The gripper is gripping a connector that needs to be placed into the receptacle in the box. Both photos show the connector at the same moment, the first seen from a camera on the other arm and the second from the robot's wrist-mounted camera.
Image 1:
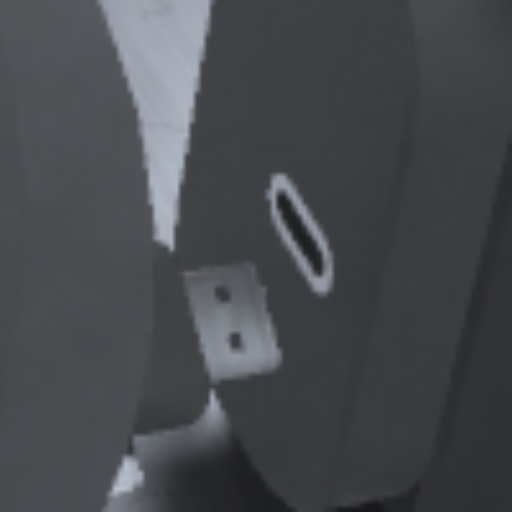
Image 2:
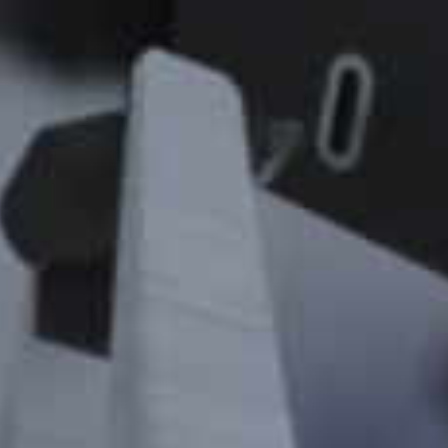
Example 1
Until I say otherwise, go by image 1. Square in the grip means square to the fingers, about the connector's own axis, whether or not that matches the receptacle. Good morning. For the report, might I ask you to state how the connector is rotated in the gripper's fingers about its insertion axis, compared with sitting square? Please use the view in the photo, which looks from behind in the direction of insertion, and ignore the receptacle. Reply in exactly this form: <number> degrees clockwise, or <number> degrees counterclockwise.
6 degrees counterclockwise
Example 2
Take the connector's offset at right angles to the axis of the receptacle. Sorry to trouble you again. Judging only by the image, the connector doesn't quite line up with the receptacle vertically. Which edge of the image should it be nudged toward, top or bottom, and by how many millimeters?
Top, 5.4 mm
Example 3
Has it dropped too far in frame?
Yes
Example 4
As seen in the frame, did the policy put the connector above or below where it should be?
Below
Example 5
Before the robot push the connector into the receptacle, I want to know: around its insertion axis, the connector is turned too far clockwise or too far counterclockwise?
Too far clockwise
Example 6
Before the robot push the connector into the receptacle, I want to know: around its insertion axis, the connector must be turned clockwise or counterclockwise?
Counterclockwise
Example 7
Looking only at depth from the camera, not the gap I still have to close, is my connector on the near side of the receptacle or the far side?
It's on the near side.
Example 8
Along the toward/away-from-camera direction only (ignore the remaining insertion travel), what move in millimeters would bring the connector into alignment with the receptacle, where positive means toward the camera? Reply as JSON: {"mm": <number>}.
{"mm": -0.6}
